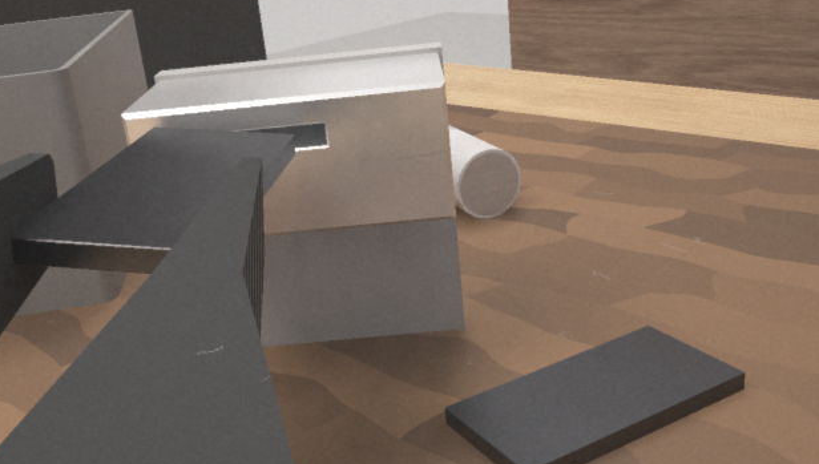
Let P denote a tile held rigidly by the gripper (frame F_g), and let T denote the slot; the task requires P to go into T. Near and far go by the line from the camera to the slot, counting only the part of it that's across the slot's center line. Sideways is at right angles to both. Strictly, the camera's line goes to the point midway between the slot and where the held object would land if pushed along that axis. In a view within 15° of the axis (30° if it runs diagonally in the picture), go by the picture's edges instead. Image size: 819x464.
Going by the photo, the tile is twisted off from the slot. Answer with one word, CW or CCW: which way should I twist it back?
CCW
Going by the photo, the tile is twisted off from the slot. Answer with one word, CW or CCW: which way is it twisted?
CW
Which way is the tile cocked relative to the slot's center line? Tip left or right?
Right
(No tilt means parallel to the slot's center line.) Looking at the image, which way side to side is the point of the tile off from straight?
Right
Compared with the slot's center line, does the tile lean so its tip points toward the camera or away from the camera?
Toward
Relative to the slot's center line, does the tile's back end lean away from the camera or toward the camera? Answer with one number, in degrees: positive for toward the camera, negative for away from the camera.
-4.6
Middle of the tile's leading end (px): (224, 140)
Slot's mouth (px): (254, 141)
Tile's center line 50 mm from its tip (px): (135, 226)
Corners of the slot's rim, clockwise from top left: (180, 137), (324, 123), (327, 145), (185, 159)
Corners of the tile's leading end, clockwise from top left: (154, 126), (295, 134), (295, 154), (155, 146)
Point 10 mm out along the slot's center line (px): (247, 154)
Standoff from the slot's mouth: 4.1 mm
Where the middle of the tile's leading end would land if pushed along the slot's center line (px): (227, 135)
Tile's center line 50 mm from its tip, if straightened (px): (172, 222)
